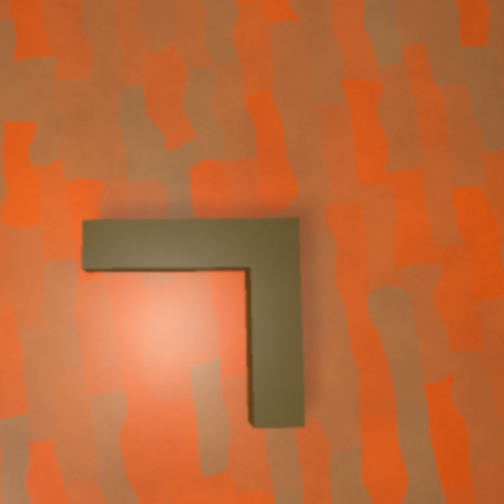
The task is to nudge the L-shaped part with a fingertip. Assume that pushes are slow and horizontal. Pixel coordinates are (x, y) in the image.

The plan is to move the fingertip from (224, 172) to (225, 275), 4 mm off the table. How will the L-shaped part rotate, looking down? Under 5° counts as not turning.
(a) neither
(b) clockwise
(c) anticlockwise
a
